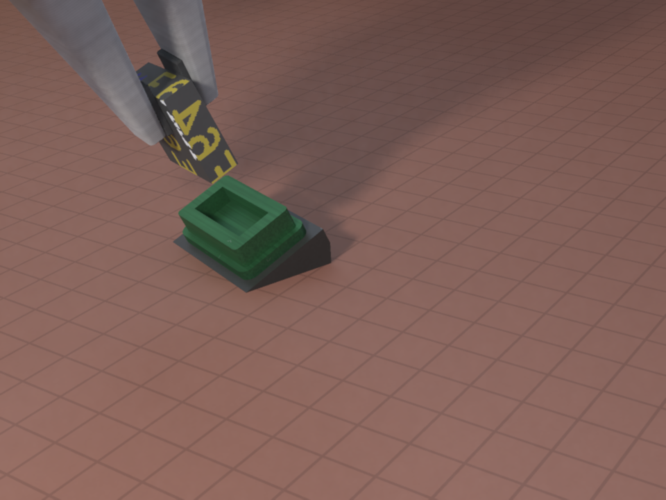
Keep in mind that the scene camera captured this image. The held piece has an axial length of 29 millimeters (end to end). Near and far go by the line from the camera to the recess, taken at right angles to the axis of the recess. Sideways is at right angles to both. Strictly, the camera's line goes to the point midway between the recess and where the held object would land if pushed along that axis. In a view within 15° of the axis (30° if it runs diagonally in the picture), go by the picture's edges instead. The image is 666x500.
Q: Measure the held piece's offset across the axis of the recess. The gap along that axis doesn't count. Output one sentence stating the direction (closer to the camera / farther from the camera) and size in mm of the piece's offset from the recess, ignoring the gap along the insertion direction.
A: The piece is 8.6 mm closer to the camera.
